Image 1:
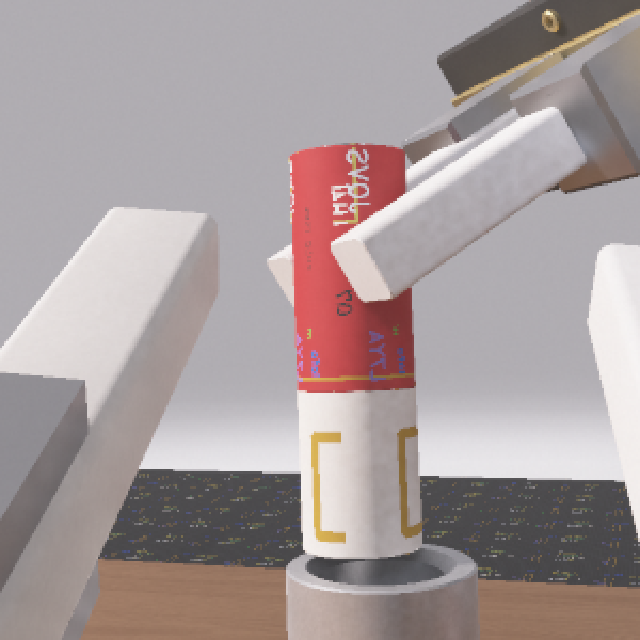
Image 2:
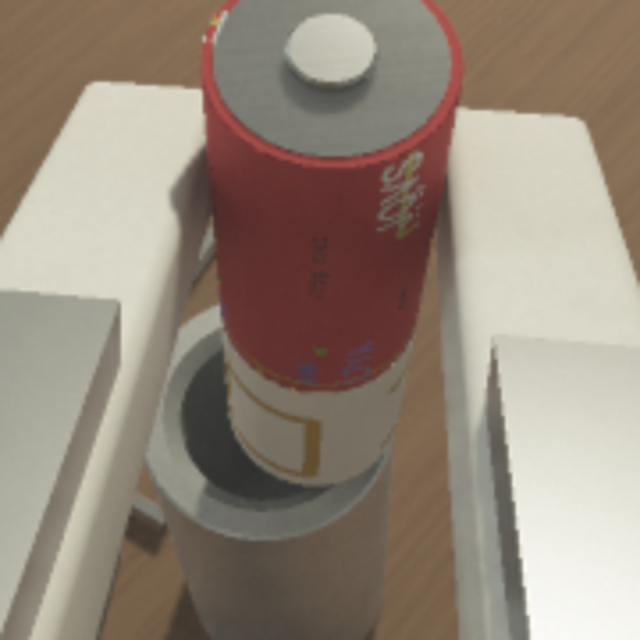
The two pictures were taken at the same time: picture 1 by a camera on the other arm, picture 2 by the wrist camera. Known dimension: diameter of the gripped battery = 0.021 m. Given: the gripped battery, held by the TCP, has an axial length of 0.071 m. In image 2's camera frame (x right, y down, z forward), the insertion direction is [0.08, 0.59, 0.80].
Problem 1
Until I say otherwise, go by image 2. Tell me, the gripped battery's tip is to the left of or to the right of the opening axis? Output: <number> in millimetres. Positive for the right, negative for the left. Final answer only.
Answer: +6.1
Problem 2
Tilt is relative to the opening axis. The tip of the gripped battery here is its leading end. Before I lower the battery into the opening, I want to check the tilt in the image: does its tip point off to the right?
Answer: No
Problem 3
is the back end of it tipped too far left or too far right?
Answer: right
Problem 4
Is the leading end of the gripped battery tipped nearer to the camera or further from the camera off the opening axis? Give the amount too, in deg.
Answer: Further, 1°
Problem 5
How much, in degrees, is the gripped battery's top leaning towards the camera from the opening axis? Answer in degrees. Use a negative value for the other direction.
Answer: +1
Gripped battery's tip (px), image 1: (362, 547)
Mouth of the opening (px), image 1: (380, 564)
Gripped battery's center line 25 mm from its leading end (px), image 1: (357, 403)
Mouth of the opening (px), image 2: (264, 409)
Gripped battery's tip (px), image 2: (313, 403)
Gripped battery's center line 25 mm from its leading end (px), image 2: (318, 312)
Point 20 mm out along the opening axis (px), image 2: (254, 337)
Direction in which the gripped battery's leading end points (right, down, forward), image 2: [0.03, 0.58, 0.81]
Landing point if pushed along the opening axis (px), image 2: (313, 408)
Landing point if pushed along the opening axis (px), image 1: (363, 556)
